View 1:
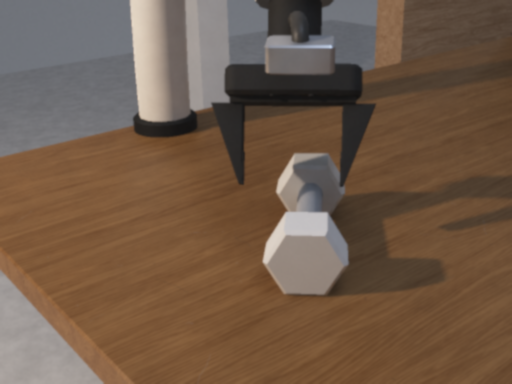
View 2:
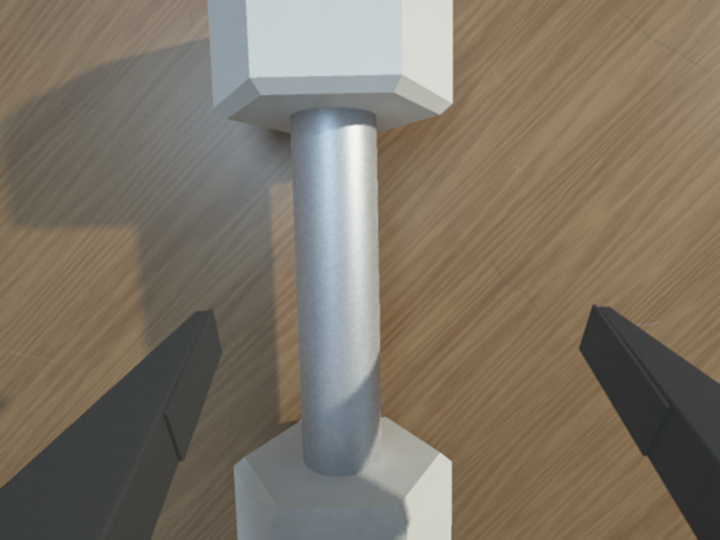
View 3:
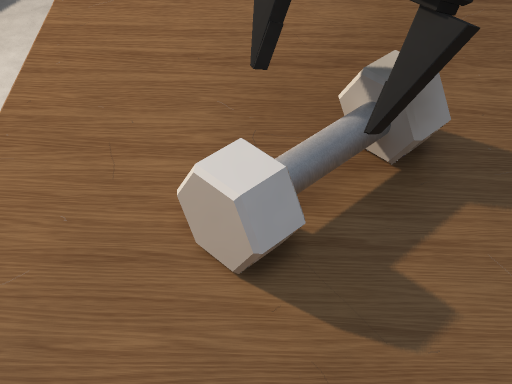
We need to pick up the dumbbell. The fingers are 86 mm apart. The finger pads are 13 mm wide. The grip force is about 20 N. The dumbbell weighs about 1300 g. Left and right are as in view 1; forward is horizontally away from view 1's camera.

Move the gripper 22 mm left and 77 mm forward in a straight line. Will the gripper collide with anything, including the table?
Yes
